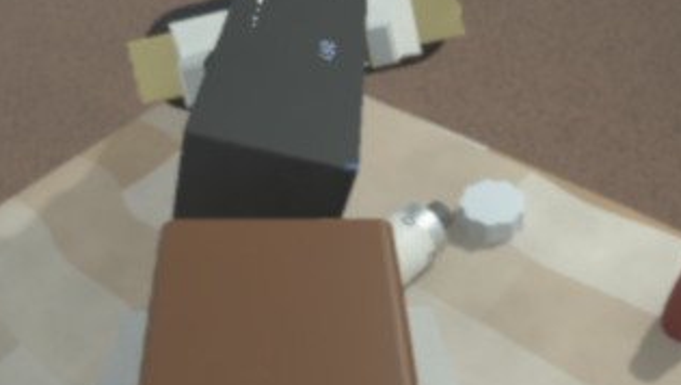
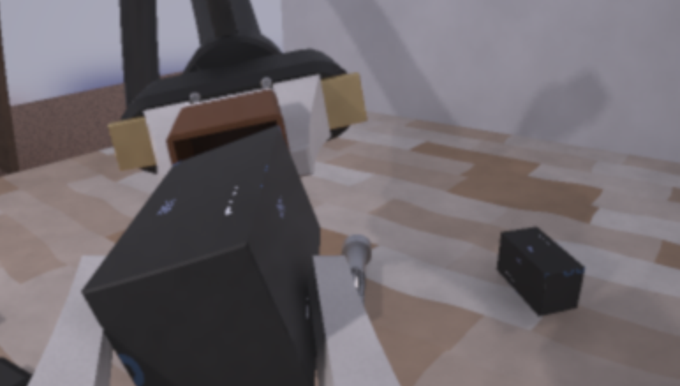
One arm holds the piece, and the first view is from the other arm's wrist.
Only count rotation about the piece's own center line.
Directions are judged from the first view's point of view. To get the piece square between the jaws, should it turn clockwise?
no

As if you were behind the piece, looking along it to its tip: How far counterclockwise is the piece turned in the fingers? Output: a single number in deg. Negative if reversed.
24

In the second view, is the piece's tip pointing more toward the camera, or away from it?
away
